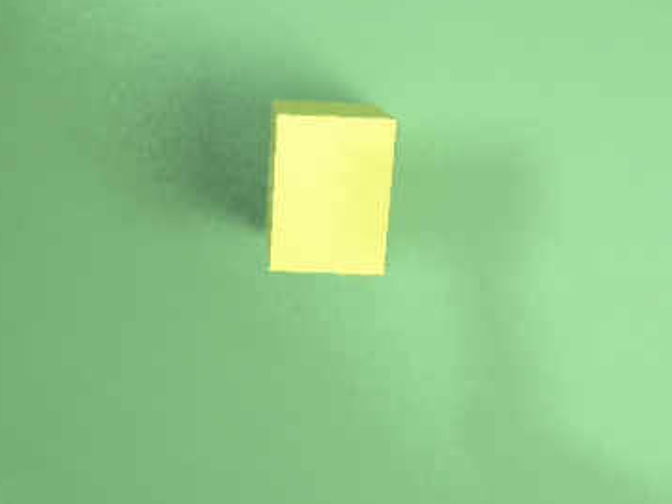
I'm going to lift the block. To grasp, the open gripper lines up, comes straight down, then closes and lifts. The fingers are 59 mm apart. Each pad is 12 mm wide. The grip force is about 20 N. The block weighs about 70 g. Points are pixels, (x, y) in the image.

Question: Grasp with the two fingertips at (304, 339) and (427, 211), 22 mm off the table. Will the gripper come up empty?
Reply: Yes
